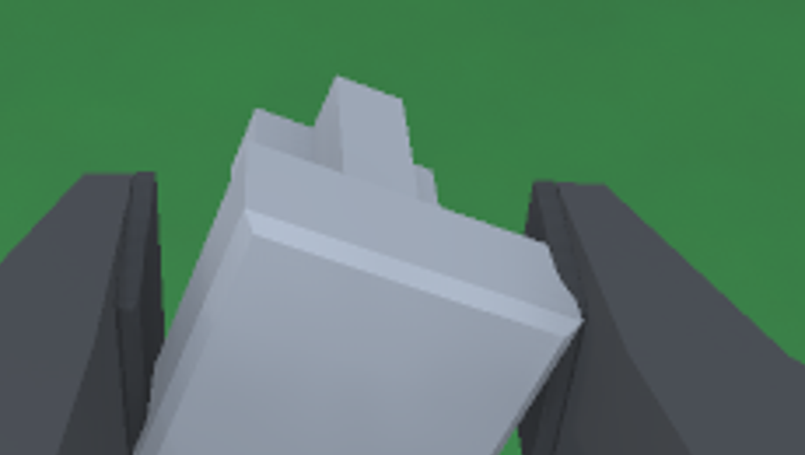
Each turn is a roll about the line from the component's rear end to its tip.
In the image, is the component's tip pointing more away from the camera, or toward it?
away
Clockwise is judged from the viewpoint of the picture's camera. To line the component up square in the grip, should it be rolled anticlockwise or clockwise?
anticlockwise
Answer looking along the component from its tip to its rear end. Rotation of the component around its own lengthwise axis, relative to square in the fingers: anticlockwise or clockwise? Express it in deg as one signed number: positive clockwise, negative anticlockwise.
-20
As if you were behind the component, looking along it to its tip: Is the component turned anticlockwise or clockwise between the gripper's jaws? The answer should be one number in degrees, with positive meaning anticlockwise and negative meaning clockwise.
-20
